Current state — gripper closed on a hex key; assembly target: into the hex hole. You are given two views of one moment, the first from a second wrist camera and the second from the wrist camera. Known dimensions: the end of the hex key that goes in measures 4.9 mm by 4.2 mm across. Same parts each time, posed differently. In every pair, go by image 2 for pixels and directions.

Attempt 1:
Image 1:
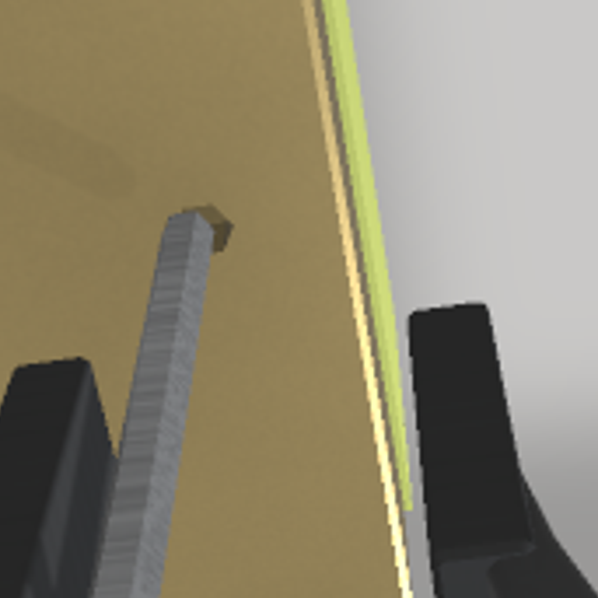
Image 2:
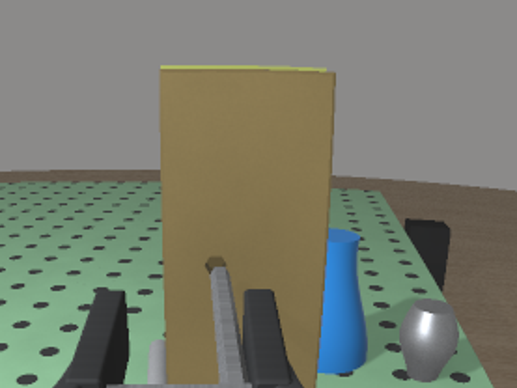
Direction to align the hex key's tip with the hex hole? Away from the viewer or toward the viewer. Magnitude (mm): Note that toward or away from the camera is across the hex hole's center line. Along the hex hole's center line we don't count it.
1.4 mm toward
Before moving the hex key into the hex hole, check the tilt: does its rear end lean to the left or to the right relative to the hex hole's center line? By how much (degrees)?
2° right
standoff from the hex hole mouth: 2.6 mm

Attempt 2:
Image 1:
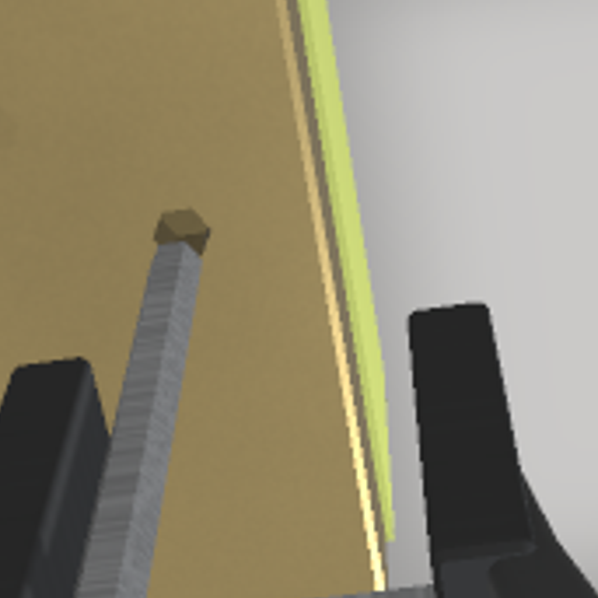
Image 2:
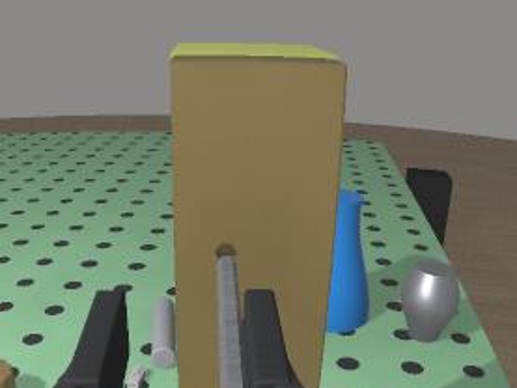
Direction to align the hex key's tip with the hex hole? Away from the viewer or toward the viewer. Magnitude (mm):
0.0 mm
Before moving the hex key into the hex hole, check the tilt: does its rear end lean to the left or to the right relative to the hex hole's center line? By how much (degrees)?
0°
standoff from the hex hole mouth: 6.6 mm

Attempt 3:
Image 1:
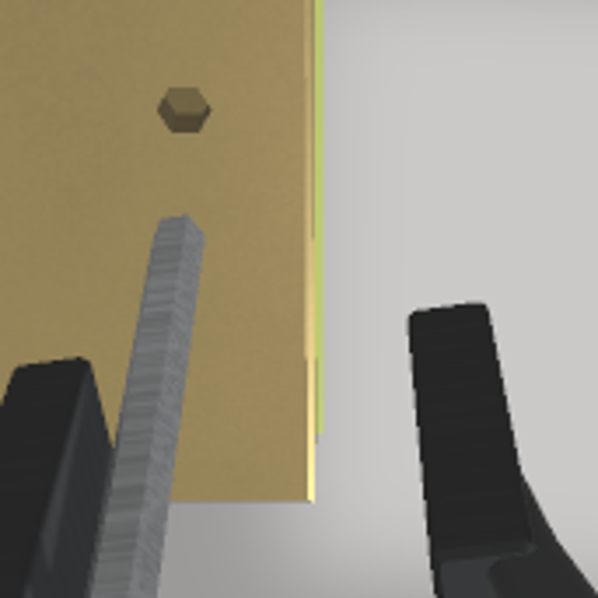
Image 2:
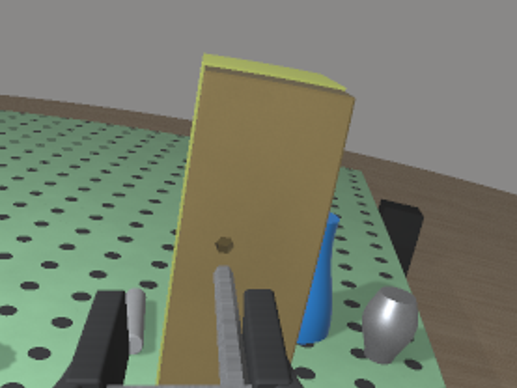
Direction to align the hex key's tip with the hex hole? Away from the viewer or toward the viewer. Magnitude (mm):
3.0 mm away
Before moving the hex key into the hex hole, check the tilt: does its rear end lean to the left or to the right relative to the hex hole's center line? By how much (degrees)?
1° right
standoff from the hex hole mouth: 26.0 mm

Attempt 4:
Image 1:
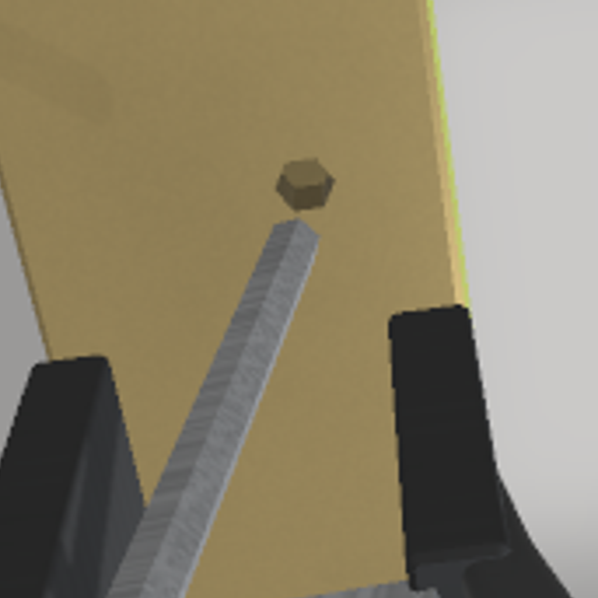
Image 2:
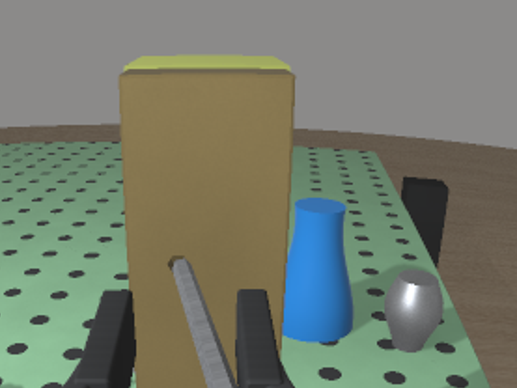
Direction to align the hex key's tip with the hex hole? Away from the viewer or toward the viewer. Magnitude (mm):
2.5 mm away
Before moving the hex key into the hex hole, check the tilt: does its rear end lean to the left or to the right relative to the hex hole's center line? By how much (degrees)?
10° right
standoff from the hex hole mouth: 6.9 mm

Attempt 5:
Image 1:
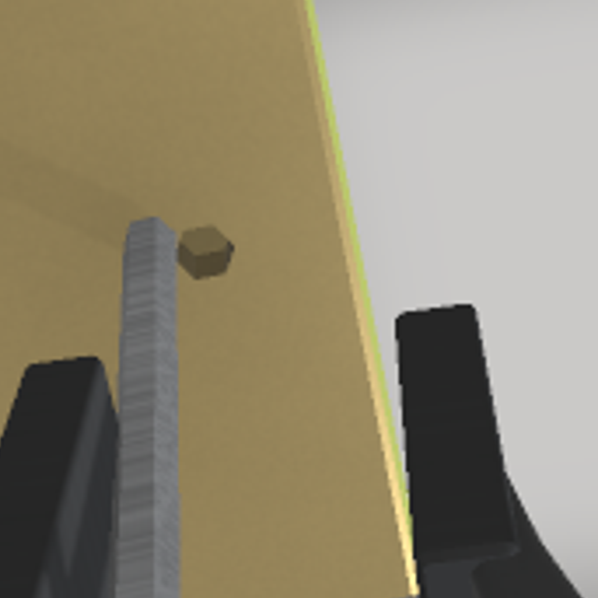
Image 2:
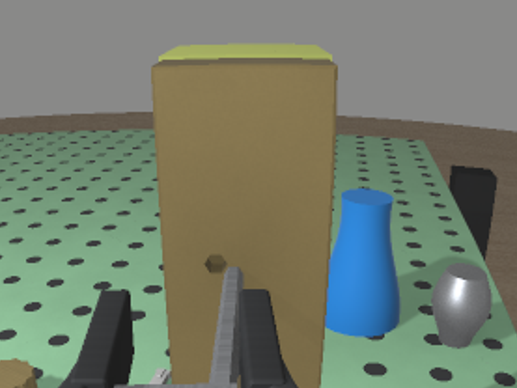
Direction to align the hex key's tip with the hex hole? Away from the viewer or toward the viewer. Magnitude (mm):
2.0 mm toward
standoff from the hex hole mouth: 0.3 mm
